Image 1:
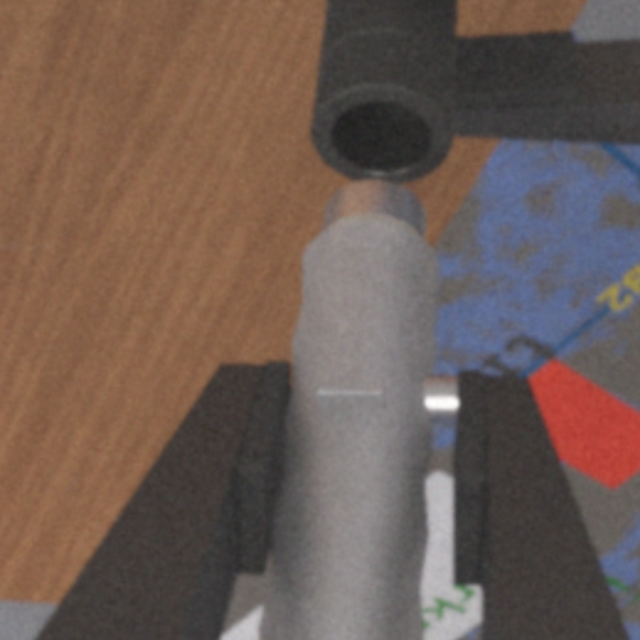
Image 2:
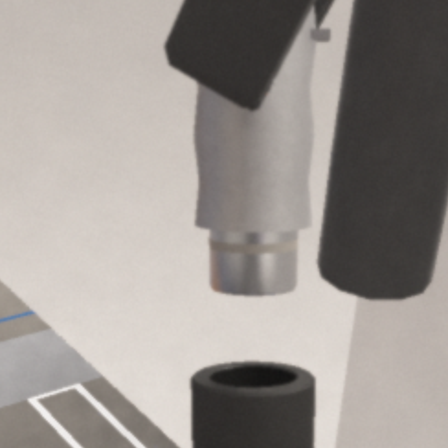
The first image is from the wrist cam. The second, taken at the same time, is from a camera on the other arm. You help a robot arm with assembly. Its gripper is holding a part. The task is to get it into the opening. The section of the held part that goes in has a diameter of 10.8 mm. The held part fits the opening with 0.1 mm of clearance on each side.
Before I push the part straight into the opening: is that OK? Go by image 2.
Yes. It's lined up and straight, so push it straight in.
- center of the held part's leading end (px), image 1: (375, 212)
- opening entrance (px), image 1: (381, 139)
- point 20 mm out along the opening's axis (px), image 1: (370, 277)
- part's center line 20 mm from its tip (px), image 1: (363, 365)
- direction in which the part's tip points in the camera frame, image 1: [0.05, -0.79, 0.61]
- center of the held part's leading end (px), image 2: (253, 288)
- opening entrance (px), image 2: (253, 375)
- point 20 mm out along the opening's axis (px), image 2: (253, 213)
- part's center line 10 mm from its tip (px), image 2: (253, 204)
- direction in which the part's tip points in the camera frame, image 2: [0.00, 0.94, 0.33]
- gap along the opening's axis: 0.0110 m
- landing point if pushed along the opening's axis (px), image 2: (253, 375)
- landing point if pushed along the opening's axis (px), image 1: (381, 139)
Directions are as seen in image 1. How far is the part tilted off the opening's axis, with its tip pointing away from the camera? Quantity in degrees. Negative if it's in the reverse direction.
0
